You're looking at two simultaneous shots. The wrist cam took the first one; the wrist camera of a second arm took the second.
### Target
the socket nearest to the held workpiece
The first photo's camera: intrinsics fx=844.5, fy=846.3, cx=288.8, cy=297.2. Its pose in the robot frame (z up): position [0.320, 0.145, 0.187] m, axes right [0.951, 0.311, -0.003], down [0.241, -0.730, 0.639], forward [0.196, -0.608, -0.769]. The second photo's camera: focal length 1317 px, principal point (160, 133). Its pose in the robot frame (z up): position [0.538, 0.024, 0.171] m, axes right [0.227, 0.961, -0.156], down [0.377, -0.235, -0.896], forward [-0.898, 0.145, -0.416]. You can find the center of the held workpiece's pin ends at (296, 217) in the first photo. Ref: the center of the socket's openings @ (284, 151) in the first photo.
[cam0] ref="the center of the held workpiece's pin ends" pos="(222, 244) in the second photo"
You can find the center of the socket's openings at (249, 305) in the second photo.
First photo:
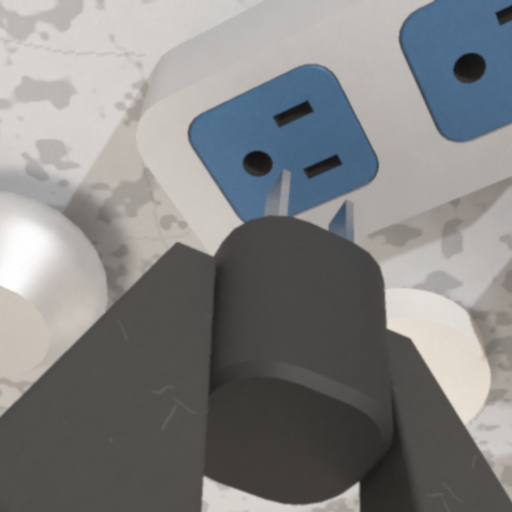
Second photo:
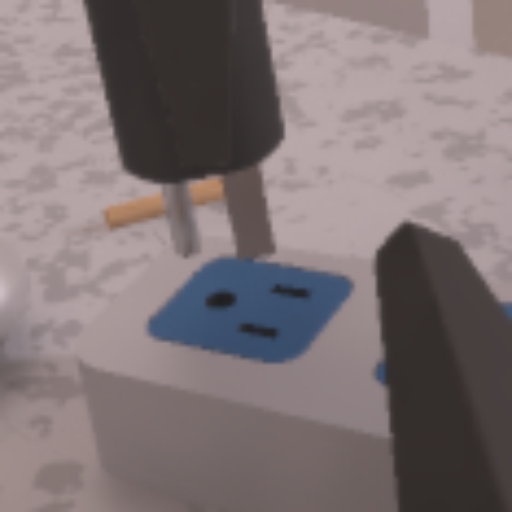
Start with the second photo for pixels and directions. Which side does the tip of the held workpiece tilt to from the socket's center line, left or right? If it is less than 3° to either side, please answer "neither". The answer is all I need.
neither
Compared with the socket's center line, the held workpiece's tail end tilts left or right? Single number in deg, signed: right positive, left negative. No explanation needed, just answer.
-2
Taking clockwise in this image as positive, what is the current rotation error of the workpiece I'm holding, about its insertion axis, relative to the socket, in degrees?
-35°
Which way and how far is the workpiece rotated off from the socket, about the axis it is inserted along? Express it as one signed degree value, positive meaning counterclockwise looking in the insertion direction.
+35°
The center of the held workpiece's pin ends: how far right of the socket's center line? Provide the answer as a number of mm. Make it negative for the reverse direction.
-2.9
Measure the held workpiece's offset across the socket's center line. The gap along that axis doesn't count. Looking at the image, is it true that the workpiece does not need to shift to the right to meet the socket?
No
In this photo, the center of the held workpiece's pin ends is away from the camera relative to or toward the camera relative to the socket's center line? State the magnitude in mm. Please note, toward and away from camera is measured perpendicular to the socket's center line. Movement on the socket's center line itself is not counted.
Toward, 4.4 mm
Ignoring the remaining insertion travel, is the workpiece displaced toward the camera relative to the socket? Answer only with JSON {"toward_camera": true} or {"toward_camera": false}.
{"toward_camera": true}
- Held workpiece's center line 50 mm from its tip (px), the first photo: (281, 430)
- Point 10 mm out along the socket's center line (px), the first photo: (284, 179)
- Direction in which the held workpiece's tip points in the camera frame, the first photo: [0.05, -0.65, 0.75]
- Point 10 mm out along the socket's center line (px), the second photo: (242, 257)
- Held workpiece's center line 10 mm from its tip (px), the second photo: (212, 192)
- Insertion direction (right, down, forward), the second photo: [0.16, 0.90, 0.42]
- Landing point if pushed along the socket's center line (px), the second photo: (235, 321)
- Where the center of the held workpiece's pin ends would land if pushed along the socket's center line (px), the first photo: (296, 172)
